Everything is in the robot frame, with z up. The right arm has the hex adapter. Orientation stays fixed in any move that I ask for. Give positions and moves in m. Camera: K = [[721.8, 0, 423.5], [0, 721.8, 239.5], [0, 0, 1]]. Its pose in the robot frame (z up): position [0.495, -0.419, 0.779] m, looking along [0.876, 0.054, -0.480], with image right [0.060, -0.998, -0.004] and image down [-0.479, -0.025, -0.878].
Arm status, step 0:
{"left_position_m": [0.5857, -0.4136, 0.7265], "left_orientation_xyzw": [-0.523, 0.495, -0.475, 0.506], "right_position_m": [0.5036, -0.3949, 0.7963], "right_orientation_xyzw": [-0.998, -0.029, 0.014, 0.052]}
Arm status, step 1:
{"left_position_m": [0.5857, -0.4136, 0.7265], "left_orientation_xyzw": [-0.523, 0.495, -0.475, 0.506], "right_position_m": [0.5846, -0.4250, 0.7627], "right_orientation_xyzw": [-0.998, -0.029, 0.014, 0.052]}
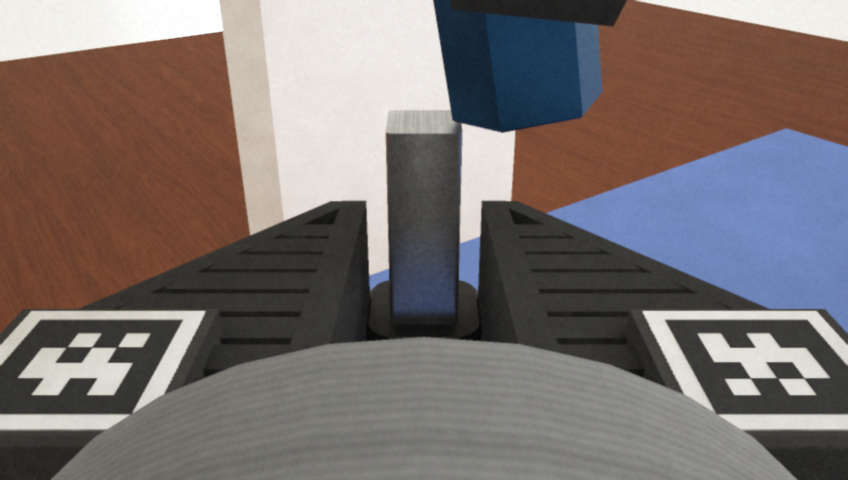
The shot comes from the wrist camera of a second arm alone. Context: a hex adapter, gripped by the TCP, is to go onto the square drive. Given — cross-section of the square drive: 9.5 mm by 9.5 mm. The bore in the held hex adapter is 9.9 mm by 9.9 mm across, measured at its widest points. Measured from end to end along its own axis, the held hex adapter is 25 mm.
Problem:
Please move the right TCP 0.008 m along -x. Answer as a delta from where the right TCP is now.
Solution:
[-0.0080, 0.0000, 0.0000]

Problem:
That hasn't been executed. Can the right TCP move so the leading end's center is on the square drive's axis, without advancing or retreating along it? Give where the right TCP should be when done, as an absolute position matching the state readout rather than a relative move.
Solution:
[0.5839, -0.4119, 0.7627]
